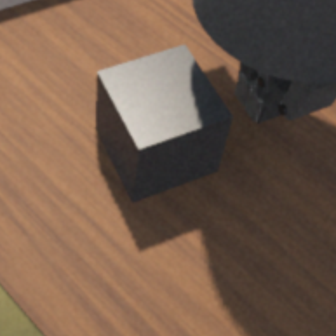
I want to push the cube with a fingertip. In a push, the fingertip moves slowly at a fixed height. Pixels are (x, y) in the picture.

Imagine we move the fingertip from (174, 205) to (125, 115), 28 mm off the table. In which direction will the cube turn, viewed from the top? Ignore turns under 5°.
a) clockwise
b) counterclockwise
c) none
a
